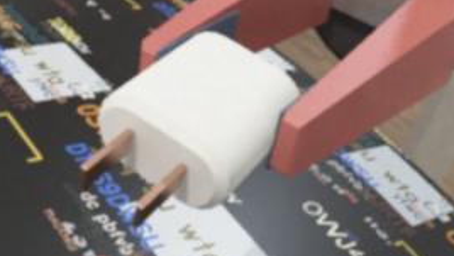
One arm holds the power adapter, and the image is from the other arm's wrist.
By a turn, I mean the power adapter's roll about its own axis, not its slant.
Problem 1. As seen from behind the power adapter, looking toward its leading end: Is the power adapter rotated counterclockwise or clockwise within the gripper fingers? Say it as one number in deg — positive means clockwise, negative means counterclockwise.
-9
